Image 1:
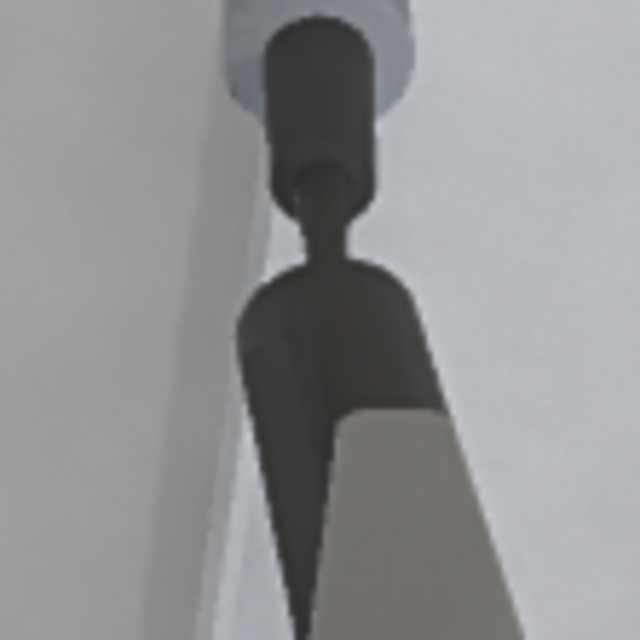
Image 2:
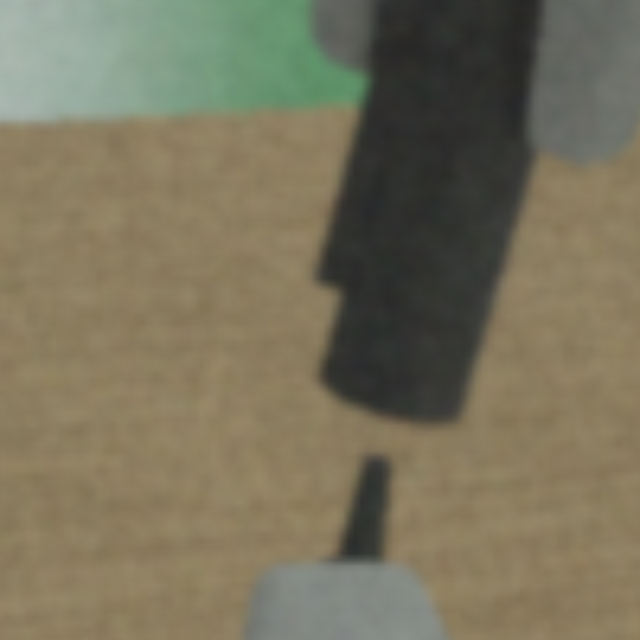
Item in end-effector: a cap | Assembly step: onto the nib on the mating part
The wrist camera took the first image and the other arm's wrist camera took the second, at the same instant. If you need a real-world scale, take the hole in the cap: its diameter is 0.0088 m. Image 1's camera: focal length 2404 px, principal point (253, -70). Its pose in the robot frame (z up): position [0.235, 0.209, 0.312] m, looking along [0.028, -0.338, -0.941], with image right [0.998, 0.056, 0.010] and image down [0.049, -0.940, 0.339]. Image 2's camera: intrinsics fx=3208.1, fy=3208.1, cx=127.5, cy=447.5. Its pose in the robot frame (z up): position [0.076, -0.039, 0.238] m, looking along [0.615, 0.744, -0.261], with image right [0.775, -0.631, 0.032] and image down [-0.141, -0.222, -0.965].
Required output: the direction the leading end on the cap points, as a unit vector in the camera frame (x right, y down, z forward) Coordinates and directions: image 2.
[-0.24, 0.93, 0.29]

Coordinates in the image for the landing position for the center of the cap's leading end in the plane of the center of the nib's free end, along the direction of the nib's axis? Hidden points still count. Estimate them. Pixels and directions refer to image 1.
(324, 277)

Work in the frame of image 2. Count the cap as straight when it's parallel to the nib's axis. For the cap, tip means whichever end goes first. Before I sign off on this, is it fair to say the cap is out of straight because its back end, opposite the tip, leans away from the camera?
Yes

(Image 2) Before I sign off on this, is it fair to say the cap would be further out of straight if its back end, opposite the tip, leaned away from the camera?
Yes

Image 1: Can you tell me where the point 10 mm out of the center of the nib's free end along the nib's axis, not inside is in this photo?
(331, 377)

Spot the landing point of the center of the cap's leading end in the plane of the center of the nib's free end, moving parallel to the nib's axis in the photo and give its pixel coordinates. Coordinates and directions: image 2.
(377, 460)

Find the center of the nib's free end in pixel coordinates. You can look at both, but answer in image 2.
(378, 460)

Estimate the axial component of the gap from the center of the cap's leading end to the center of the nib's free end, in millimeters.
5.2

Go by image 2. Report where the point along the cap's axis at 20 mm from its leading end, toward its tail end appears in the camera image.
(458, 154)

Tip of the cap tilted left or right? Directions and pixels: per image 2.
Left

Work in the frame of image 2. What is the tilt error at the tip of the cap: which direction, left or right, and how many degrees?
Left, 5°

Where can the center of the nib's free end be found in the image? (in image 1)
(327, 276)

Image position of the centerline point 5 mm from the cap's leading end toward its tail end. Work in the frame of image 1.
(339, 380)

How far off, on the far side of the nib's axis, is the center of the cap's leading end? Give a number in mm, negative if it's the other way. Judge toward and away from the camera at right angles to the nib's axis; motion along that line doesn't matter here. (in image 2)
-0.2

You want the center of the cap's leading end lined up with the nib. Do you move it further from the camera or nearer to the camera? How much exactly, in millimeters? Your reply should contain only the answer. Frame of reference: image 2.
0.2 mm further

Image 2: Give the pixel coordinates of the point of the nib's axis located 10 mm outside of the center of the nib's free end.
(399, 341)

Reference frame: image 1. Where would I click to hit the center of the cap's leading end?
(326, 328)

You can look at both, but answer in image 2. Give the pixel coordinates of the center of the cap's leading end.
(388, 399)
